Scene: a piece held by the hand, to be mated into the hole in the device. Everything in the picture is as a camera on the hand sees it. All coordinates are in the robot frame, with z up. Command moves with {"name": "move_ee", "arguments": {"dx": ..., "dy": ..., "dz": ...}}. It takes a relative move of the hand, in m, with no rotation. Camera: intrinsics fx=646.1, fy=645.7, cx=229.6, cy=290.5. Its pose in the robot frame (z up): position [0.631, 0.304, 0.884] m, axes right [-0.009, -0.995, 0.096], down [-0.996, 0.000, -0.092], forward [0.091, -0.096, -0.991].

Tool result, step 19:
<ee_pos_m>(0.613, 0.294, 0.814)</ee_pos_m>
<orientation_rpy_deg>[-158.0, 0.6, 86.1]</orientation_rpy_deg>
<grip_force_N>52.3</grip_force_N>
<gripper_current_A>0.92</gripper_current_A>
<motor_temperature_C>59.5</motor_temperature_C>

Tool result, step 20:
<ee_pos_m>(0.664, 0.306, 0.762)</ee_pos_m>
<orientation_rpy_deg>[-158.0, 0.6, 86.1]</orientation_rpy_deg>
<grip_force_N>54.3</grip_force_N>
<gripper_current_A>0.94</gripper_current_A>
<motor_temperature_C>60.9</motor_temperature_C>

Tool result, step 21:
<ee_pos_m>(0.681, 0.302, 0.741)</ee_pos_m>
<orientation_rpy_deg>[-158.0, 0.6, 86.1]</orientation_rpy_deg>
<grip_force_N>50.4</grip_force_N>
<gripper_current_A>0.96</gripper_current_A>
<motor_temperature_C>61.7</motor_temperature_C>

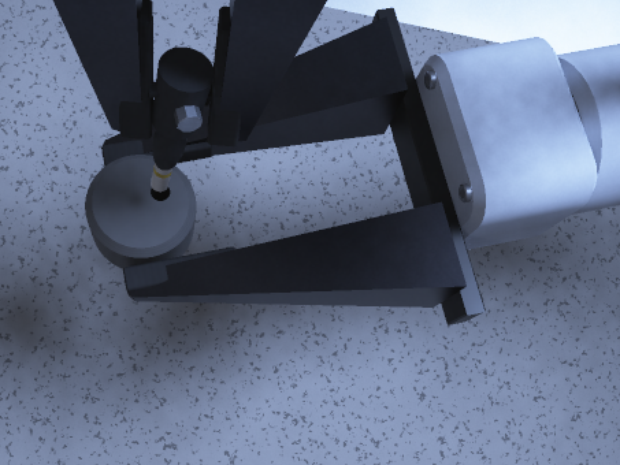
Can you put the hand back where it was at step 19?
{"name": "move_ee", "arguments": {"dx": -0.068, "dy": -0.008, "dz": 0.073}}

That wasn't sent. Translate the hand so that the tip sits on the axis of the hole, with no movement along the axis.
{"name": "move_ee", "arguments": {"dx": 0.002, "dy": 0.000, "dz": 0.000}}
